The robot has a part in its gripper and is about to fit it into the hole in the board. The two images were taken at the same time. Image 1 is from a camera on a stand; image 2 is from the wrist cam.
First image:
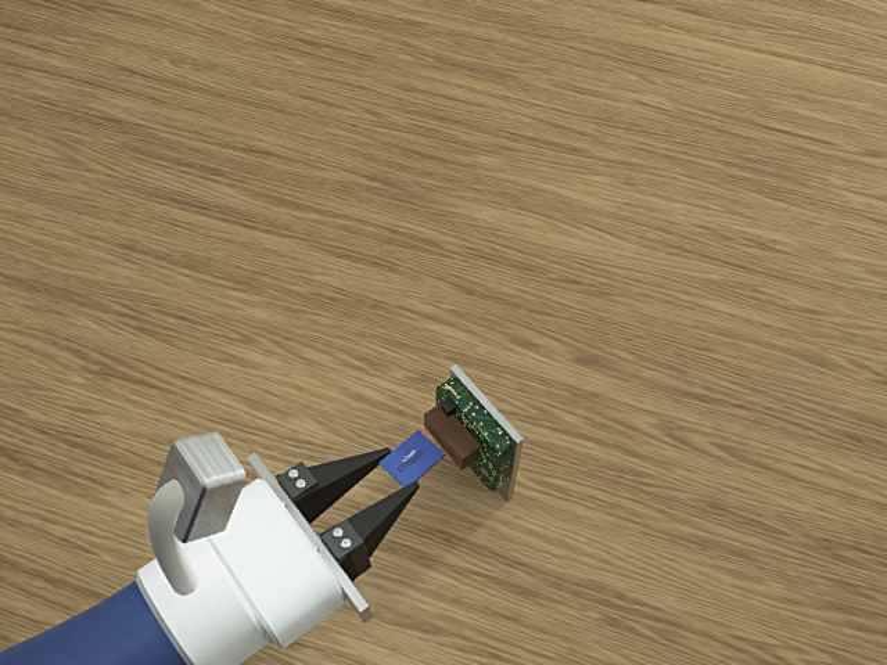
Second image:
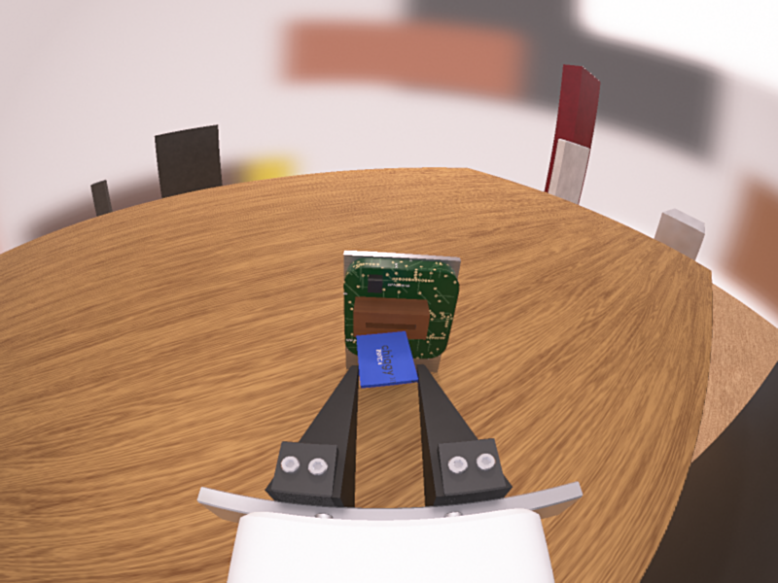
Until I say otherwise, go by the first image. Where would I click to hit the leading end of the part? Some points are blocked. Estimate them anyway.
[431, 442]
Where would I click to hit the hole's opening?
[442, 442]
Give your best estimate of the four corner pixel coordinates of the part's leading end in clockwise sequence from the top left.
[417, 429], [445, 453], [445, 455], [418, 431]
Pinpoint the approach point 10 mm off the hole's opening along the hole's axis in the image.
[429, 451]
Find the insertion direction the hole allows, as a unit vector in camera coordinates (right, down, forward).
[0.79, -0.51, 0.34]
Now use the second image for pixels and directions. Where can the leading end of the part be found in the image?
[381, 335]
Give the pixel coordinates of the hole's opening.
[390, 326]
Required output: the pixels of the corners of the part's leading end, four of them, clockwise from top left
[356, 335], [405, 331], [405, 334], [356, 338]
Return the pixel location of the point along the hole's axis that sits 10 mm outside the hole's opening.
[391, 339]
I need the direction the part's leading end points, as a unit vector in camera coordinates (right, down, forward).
[-0.13, -0.53, 0.84]
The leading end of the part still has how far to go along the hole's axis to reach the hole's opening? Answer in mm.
4 mm
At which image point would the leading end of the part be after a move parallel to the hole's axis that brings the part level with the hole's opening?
[381, 329]
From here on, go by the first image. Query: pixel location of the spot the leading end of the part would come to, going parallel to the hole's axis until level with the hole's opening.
[437, 438]
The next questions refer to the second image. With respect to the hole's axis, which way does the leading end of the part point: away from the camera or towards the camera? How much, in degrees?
towards, 1°
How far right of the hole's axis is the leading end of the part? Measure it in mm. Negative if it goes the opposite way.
-5
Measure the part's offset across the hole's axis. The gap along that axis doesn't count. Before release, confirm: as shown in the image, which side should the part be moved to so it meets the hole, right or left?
Right
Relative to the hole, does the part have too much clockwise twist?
No.
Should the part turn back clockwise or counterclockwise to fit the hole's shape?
clockwise
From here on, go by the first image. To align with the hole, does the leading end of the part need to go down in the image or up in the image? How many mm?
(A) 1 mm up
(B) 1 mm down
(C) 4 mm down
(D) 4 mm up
C
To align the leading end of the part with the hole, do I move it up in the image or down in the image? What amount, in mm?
down, 4 mm
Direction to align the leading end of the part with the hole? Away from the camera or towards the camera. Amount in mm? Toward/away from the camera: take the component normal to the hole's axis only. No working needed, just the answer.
towards, 4 mm
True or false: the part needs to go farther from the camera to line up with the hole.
False
